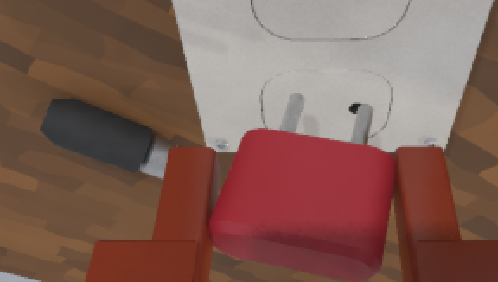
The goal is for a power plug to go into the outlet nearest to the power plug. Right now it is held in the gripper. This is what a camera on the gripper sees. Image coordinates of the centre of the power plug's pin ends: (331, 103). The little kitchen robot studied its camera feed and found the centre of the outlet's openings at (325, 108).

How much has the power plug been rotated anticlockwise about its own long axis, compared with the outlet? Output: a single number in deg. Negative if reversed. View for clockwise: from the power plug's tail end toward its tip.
0
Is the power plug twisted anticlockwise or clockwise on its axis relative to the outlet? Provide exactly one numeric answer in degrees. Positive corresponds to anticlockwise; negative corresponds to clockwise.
0
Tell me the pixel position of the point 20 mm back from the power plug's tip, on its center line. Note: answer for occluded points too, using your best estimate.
(316, 158)
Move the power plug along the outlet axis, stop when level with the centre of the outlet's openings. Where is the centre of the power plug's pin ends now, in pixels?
(330, 73)
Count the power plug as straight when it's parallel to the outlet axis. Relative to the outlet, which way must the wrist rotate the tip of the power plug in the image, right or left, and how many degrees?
Left, 13 degrees
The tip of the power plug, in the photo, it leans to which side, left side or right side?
right
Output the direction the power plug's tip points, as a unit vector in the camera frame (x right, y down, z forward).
[0.24, -0.77, 0.59]
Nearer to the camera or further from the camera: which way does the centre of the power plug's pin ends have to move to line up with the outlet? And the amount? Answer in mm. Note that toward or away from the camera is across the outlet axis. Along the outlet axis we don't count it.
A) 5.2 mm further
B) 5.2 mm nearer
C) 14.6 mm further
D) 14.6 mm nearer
C
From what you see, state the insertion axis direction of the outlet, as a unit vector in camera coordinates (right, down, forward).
[0.02, -0.80, 0.60]
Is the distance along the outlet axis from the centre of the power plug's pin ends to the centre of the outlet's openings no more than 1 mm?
No
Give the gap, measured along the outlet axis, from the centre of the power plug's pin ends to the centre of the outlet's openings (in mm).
11.7
